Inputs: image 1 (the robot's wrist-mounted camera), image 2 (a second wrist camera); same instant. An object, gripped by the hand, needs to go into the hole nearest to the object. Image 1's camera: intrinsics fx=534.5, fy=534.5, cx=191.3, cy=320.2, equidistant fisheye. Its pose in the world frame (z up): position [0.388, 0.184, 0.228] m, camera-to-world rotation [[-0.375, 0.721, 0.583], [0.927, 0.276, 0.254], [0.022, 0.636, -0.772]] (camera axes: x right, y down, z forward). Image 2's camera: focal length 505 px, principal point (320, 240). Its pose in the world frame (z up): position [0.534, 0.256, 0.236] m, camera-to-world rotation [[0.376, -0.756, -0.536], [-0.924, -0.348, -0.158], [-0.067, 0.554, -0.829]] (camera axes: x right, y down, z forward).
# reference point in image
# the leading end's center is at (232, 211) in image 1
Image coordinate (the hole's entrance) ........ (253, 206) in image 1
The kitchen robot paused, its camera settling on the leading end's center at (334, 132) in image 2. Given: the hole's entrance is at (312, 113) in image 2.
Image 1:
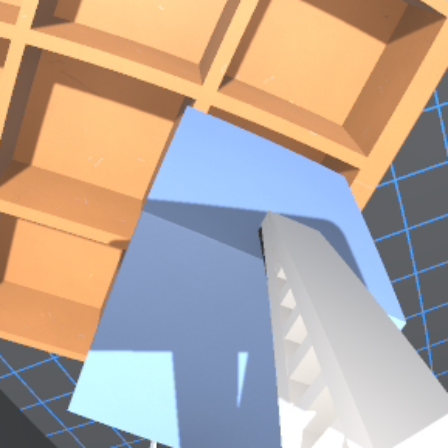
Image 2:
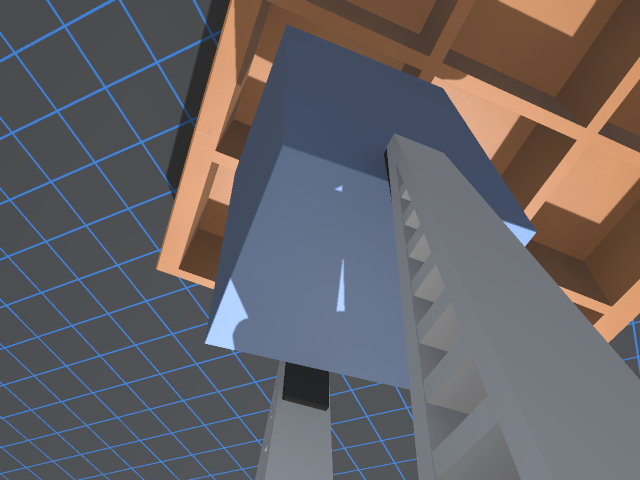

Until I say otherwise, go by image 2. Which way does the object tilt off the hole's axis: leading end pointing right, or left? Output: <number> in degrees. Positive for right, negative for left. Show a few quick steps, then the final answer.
Leading end at (334, 132)
50 mm back along its center line: (345, 205)
If it were straight, that would be at (326, 196)
The difference has a component of 20.1 px right
At about 3.36 px/mm, that's 20.1 / 3.36 = 6.0 mm
Its rear end leans asin(6.0 / 50) = 7° that way, so its leading end points left
Answer: -7
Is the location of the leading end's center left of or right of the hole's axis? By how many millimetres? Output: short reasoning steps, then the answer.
Leading end at (334, 132), hole at (312, 113)
Gap along the axis ≈ 10.6 mm
Pushed straight in, it lands at (335, 122)
Its miss has a component of 24.2 px right
Scale that way ≈ 2.54 px/mm
Offset = 24.2 / 2.54 = 9.5 mm
Answer: 9.5 mm right
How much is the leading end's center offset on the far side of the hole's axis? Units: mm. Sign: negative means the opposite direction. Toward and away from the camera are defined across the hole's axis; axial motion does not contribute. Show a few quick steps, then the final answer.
Image 2: leading end at (334, 132), hole at (312, 113)
Image 1: leading end at (232, 211), hole at (253, 206)
Let g be the gap along the axis, d the offset away from image 2's camera, and s the offset to the right in image 2
s ≈ 9.5 mm
In image 2 it looks 4.9 mm out along the axis: 0.35 g + 0.94 d - 0.06 s = 4.9
In image 1 it looks -0.2 mm out along the axis: 0.47 g - 0.8 d - 0.38 s = -0.2
Solving: g = 10.5 mm, d = 1.9 mm
Answer: +1.9
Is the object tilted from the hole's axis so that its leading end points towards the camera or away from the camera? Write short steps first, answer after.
Leading end at (334, 132)
50 mm back along its center line: (345, 205)
If it were straight, that would be at (326, 196)
The difference has a component of 6.0 px away from the camera
At about 2.95 px/mm, that's 6.0 / 2.95 = 2.0 mm
Its rear end leans asin(2.0 / 50) = 2° that way, so its leading end points towards the camera
Answer: Towards
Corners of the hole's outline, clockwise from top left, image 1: (210, 104), (360, 169), (286, 291), (149, 245)
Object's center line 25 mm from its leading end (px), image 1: (231, 242)
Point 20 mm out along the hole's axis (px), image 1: (260, 232)
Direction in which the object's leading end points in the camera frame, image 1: [0.09, -0.59, 0.80]
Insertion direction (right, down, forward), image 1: [-0.02, -0.64, 0.77]
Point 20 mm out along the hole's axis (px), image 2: (308, 132)
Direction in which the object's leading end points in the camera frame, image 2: [-0.04, -0.60, 0.80]
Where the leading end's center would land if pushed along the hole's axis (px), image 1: (230, 198)
